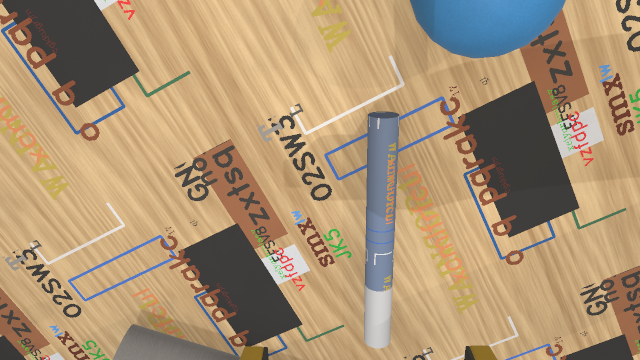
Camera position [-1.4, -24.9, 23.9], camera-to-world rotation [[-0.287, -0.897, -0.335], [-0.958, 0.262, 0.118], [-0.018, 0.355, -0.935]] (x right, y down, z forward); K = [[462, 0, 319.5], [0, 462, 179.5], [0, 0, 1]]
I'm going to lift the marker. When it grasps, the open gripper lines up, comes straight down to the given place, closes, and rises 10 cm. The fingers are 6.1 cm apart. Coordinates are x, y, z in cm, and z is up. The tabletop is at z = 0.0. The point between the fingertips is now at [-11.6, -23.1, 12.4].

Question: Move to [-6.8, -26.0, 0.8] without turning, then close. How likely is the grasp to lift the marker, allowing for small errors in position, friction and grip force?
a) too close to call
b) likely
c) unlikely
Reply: a
